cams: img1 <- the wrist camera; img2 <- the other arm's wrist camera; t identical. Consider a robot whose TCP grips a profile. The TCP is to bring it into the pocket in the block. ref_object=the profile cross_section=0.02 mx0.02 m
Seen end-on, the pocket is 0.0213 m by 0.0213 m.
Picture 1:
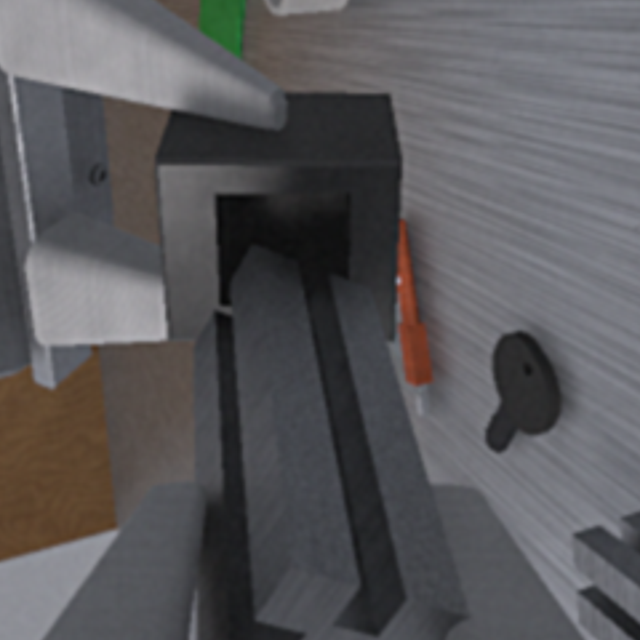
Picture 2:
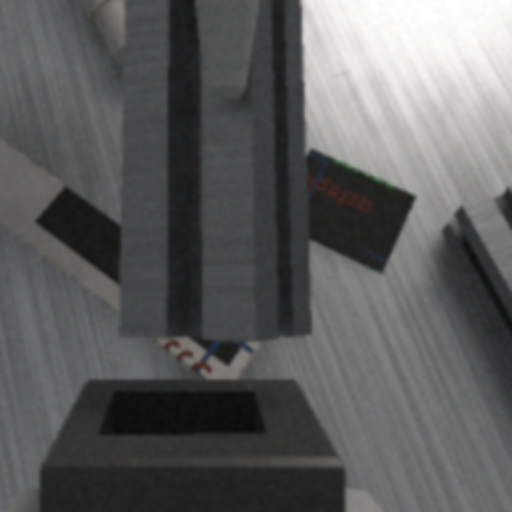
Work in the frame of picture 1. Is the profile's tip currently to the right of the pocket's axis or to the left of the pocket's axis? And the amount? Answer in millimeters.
0 mm

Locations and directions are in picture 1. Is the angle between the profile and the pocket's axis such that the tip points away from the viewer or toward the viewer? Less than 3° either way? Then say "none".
none

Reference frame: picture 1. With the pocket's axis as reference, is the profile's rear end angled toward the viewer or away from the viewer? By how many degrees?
Away, 0.2°

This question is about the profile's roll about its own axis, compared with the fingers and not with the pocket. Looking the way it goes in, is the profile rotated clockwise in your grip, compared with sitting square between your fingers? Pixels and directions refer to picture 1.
Yes

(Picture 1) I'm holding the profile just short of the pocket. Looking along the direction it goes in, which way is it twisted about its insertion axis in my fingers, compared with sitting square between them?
Clockwise

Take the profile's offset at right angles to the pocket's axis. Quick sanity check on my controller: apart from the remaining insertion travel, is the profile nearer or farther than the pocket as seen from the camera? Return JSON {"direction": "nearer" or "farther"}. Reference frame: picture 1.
{"direction": "farther"}

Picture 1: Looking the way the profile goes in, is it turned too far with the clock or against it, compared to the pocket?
With it

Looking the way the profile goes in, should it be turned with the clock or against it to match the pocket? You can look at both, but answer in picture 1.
Against it

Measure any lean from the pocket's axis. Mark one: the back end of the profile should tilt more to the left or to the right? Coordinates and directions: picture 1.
left
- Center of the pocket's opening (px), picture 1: (283, 251)
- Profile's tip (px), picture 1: (281, 317)
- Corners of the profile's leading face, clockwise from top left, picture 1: (252, 243), (370, 288), (308, 385), (193, 346)
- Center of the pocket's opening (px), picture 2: (183, 410)
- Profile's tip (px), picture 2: (218, 335)
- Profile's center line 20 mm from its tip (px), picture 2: (217, 192)
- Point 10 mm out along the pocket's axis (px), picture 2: (182, 337)
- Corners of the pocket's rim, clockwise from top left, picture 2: (113, 390), (253, 390), (268, 434), (97, 434)
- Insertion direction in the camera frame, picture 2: [0.01, 1.00, -0.07]
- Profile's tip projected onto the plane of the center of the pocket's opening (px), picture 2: (219, 410)
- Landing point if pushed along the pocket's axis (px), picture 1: (283, 277)

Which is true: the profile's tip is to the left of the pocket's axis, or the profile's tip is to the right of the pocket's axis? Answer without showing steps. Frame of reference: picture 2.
Right

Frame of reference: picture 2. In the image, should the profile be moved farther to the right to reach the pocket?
No
